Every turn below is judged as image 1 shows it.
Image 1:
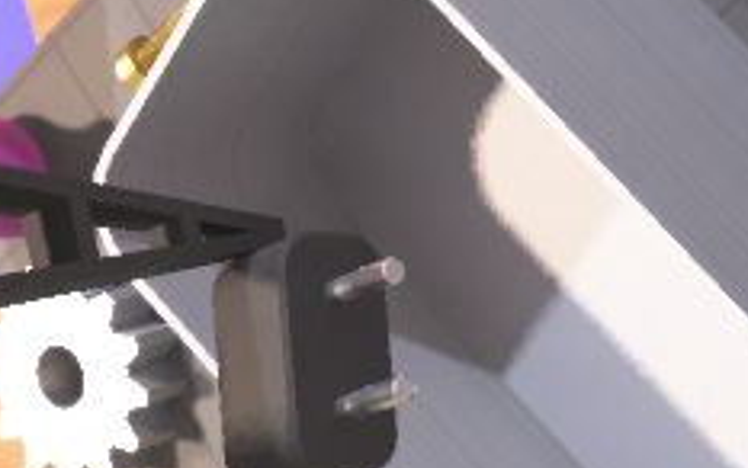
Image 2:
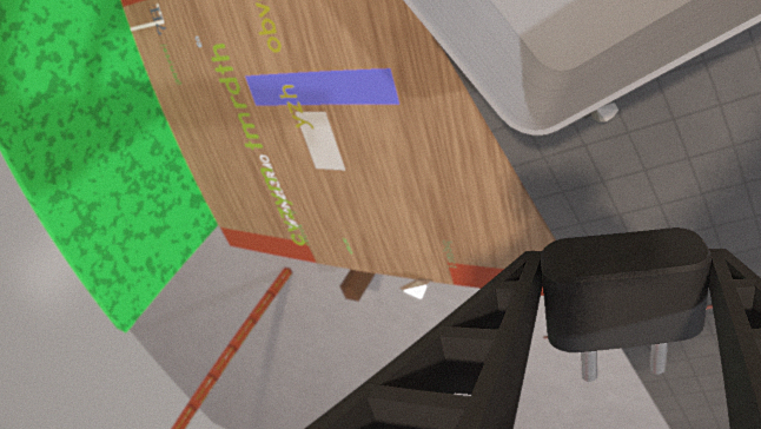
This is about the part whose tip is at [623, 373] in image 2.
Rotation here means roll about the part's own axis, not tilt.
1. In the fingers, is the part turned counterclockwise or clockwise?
Clockwise
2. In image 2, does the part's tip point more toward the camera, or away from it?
Away
